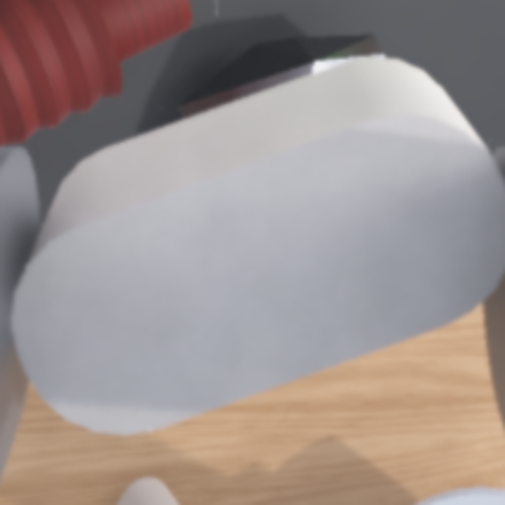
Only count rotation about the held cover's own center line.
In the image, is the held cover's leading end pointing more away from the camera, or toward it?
Away
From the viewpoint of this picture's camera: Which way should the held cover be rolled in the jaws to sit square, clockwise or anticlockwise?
Clockwise
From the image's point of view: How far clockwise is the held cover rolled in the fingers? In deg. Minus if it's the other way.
-20
